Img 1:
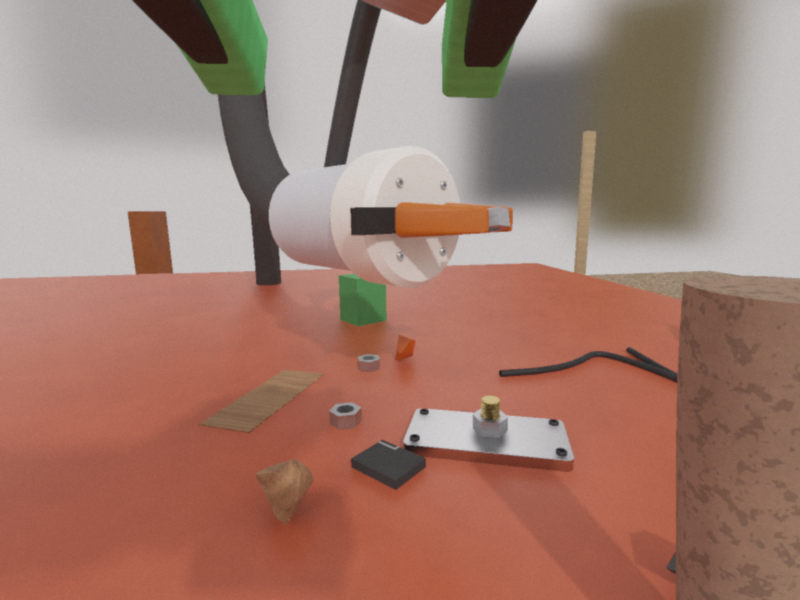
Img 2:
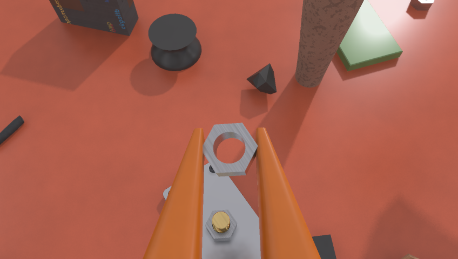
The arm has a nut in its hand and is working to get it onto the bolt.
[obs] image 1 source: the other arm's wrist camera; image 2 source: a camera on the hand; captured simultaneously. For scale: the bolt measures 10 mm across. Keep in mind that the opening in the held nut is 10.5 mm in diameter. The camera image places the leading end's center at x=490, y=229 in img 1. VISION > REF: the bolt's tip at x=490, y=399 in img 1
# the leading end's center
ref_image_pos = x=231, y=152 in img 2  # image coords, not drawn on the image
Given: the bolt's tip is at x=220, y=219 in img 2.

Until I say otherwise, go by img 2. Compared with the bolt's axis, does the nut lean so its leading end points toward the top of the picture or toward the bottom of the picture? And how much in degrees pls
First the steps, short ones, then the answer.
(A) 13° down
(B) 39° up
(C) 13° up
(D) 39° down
Leading end at x=231, y=152
10 mm back along its center line: x=228, y=146
If it were straight, that would be at x=231, y=139
The difference has a component of 6.2 px toward the bottom of the picture
At about 2.82 px/mm, that's 6.2 / 2.82 = 2.2 mm
Its top leans asin(2.2 / 10) = 13° that way, so its leading end points toward the top of the picture
Final answer: C
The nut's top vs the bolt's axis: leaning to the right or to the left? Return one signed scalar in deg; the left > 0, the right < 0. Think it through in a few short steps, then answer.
Leading end at x=231, y=152
10 mm back along its center line: x=228, y=146
If it were straight, that would be at x=231, y=139
The difference has a component of 2.9 px to the left
At about 3.14 px/mm, that's 2.9 / 3.14 = 0.9 mm
Its top leans asin(0.9 / 10) = 5° that way, so its leading end points to the right
Final answer: 5
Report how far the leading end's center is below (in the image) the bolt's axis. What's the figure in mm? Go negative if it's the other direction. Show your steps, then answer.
Leading end at x=231, y=152, bolt at x=220, y=219
Gap along the axis ≈ 87.9 mm
Pushed straight on, it lands at x=231, y=218
Its miss has a component of 1.4 px toward the top of the picture
Scale that way ≈ 1.8 px/mm
Offset = 1.4 / 1.8 = 0.8 mm
Final answer: -0.8
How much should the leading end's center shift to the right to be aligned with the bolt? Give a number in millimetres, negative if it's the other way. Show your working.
Leading end at x=231, y=152, bolt at x=220, y=219
Gap along the axis ≈ 87.9 mm
Pushed straight on, it lands at x=231, y=218
Its miss has a component of 11.0 px to the right
Scale that way ≈ 1.81 px/mm
Offset = 11.0 / 1.81 = 6.1 mm
Final answer: -6.1
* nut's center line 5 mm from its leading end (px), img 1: x=489, y=219
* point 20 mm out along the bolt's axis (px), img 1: x=491, y=362
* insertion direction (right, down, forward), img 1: [0.01, 0.98, 0.20]
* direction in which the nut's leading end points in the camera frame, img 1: [0.10, 1.00, -0.02]
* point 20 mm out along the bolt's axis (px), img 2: x=219, y=209
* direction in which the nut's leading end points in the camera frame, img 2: [0.10, 0.26, 0.96]
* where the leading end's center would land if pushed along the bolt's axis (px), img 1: x=485, y=403
